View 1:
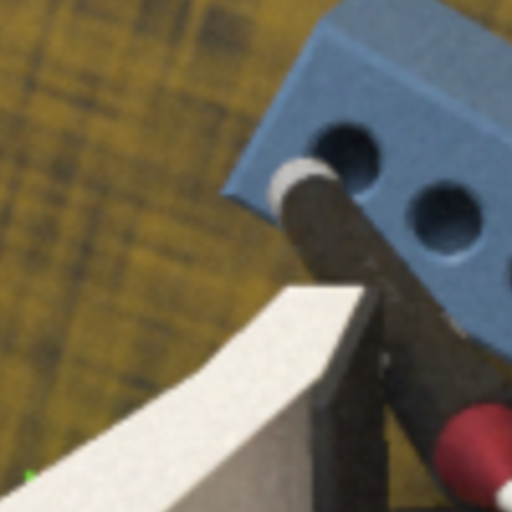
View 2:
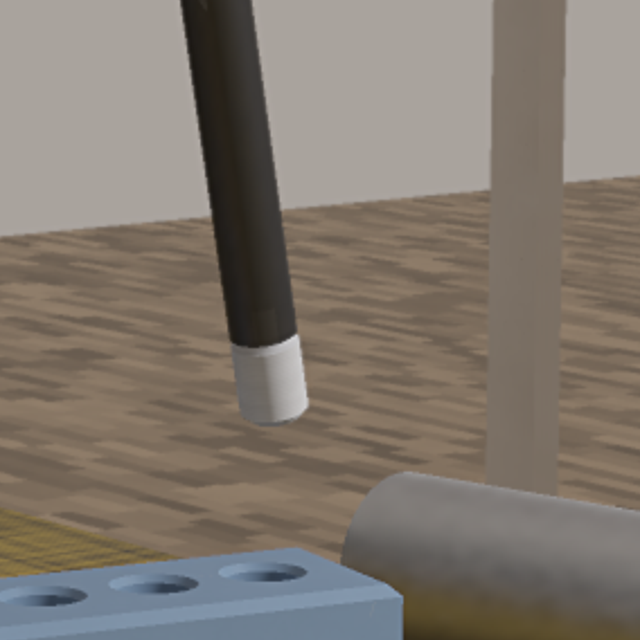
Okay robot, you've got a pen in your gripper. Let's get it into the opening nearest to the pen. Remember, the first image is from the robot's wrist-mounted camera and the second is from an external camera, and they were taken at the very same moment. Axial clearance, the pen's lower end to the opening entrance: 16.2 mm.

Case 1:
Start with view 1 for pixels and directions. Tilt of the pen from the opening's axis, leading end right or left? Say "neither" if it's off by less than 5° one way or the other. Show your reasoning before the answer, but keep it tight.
Leading end at (303, 192)
50 mm back along its center line: (387, 314)
If it were straight, that would be at (203, 327)
The difference has a component of 181.3 px right
At about 13.16 px/mm, that's 181.3 / 13.16 = 13.8 mm
Its back end leans asin(13.8 / 50) = 16° that way, so its leading end points left
Answer: left
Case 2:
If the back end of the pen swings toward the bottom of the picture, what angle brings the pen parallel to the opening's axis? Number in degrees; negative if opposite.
1
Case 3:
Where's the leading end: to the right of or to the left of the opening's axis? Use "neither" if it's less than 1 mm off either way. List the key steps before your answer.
Leading end at (303, 192), opening at (345, 162)
Gap along the axis ≈ 16.2 mm
Pushed straight in, it lands at (326, 162)
Its miss has a component of 19.4 px left
Scale that way ≈ 9.26 px/mm
Offset = 19.4 / 9.26 = 2.1 mm
Answer: left
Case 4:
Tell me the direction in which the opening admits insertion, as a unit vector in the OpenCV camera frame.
[0.00, -0.18, 0.98]
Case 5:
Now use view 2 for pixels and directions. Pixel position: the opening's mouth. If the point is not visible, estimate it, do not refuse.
(263, 572)
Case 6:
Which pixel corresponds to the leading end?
(275, 416)
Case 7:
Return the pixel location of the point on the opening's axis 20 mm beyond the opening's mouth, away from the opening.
(264, 383)
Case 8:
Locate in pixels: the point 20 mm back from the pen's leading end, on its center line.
(249, 239)
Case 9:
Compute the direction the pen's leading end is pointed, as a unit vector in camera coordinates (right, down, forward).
[0.12, 0.92, 0.38]
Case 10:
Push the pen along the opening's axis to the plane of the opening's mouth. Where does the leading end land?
(274, 568)
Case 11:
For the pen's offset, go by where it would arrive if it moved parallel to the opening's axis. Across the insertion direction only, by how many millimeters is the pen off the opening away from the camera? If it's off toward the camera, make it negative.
+1.8 mm
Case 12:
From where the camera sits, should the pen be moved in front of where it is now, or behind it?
in front
